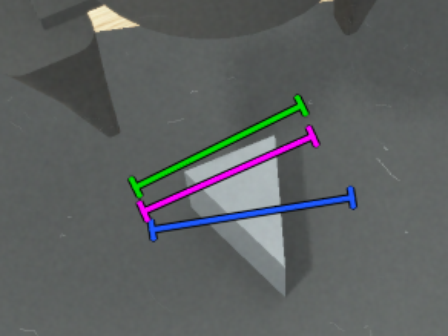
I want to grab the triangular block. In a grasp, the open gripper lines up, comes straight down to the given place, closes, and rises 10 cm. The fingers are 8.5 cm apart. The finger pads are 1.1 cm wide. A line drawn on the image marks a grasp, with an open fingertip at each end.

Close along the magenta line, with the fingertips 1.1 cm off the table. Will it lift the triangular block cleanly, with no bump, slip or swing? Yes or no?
Yes
